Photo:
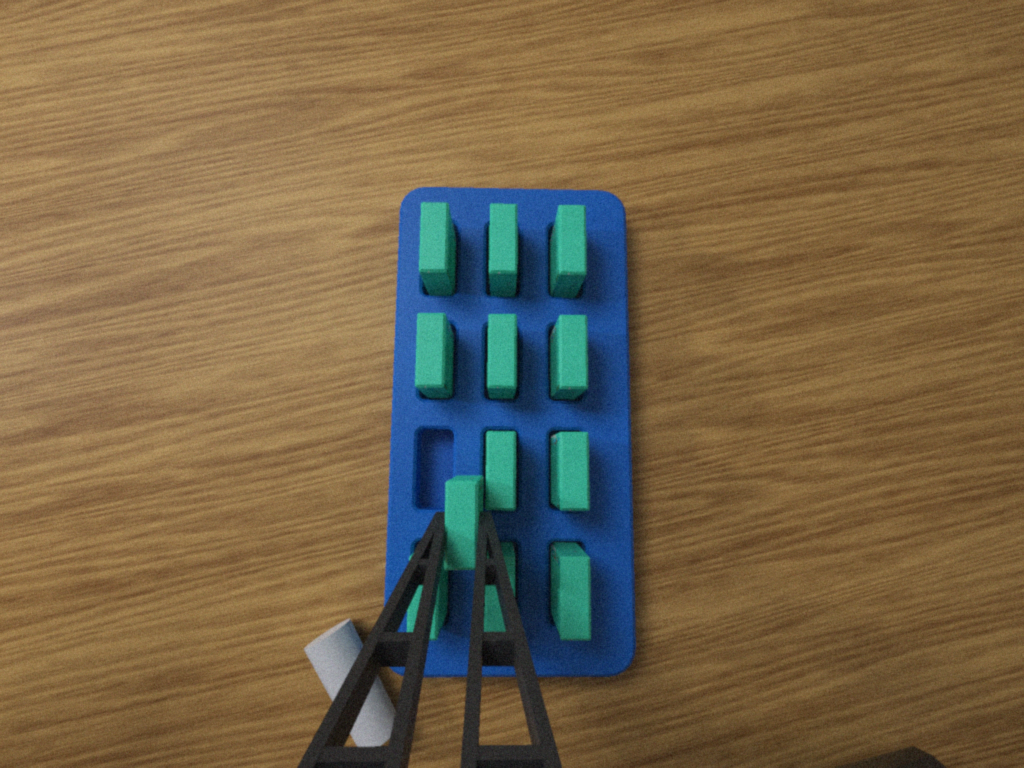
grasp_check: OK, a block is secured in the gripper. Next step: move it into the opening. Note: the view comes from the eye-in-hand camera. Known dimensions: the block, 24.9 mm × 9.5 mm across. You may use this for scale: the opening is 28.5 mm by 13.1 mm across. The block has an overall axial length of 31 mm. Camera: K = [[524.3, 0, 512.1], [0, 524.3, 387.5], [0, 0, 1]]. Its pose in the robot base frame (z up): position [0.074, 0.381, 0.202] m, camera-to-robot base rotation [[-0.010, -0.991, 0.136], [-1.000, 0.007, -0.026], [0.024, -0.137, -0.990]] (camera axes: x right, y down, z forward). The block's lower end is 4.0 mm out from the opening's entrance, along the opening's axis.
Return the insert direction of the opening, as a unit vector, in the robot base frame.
[0.00, 0.00, -1.00]
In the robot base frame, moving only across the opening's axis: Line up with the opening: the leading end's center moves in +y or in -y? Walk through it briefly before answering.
Move right ≈ -12.8 mm, along [-0.01, -1.00, 0.00]
Move down in the image ≈ -14.6 mm, along [-1.00, 0.01, 0.00]
y: -12.8 × -1.0 + -14.6 × 0.01 = 12.7 mm
=> +y
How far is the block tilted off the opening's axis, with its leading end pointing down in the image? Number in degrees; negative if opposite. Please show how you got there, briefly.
Leading end at [469, 512]
30 mm back along its center line: [461, 525]
If it were straight, that would be at [463, 522]
The difference has a component of 3.2 px down in the image
At about 3.59 px/mm, that's 3.2 / 3.59 = 0.9 mm
Its back end leans asin(0.9 / 30) = 2° that way, so its leading end points up in the image
=> -2
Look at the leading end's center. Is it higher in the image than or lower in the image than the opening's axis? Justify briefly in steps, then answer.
Leading end at [469, 512], opening at [434, 468]
Gap along the axis ≈ 4.0 mm
Pushed straight in, it lands at [470, 510]
Its miss has a component of 42.1 px down in the image
Scale that way ≈ 2.89 px/mm
Offset = 42.1 / 2.89 = 14.6 mm
=> lower
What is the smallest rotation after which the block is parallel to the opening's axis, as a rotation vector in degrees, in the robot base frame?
[1, 2, 0]
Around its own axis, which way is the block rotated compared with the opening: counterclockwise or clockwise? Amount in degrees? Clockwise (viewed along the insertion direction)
0°
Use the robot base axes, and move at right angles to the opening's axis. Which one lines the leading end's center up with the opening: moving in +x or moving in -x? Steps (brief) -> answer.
Move right ≈ -12.8 mm, along [-0.01, -1.00, 0.00]
Move down in the image ≈ -14.6 mm, along [-1.00, 0.01, 0.00]
x: -12.8 × -0.01 + -14.6 × -1.0 = 14.7 mm
=> +x
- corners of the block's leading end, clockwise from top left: [458, 477], [481, 477], [480, 547], [457, 547]
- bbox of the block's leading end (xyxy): [457, 477, 481, 547]
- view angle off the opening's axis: 7°
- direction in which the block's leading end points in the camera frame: [0.00, 0.11, 0.99]
